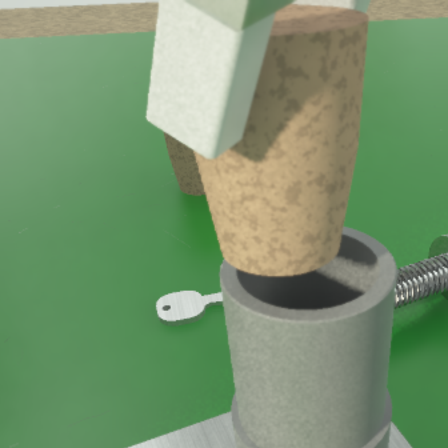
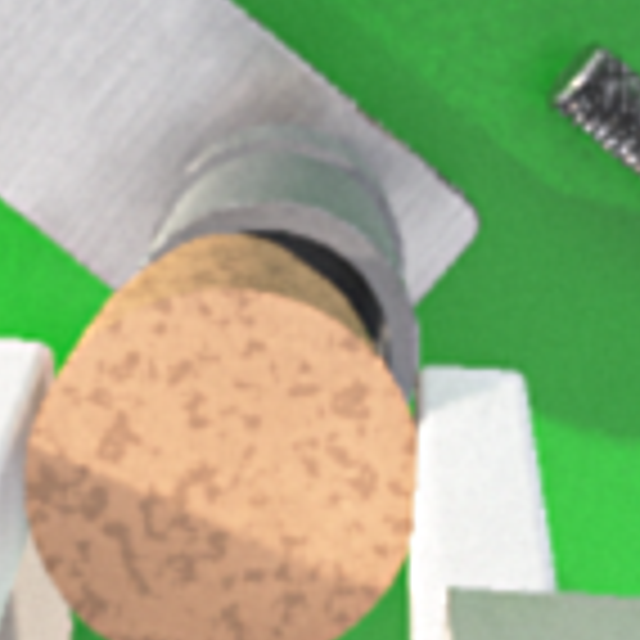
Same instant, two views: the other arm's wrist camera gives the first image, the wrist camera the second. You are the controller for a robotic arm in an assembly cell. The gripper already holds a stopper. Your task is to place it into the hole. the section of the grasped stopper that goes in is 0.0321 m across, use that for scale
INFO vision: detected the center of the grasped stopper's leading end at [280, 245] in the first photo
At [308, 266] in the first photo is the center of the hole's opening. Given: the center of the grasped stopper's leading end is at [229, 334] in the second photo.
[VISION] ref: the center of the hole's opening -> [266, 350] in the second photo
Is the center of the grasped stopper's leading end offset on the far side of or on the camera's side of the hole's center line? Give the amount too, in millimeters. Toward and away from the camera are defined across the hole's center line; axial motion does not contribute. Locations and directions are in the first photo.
Camera's side, 2.0 mm
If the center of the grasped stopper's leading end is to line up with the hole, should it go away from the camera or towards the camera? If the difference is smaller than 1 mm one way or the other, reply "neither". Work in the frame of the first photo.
Away
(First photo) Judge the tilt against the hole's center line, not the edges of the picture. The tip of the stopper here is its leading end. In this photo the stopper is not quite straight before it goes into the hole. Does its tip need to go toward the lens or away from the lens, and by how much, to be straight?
Away from the lens, 4°
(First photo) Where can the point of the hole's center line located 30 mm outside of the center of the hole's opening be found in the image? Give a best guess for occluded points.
[304, 138]
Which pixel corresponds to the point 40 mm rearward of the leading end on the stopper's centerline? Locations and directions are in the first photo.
[272, 46]
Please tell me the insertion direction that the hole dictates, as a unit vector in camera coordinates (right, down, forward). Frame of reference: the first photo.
[0.03, 0.78, 0.63]
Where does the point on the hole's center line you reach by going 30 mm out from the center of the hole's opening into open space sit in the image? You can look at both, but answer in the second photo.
[256, 441]
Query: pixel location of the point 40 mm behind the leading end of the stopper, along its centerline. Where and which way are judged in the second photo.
[225, 462]
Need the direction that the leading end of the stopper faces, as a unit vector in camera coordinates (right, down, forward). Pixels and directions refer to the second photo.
[-0.04, -0.08, 1.00]
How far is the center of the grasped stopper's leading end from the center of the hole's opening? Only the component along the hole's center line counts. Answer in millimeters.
6.9 mm
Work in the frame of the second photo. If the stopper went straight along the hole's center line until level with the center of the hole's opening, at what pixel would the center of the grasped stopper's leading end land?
[232, 318]
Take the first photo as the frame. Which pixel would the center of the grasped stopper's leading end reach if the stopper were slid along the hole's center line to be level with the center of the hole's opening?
[282, 272]
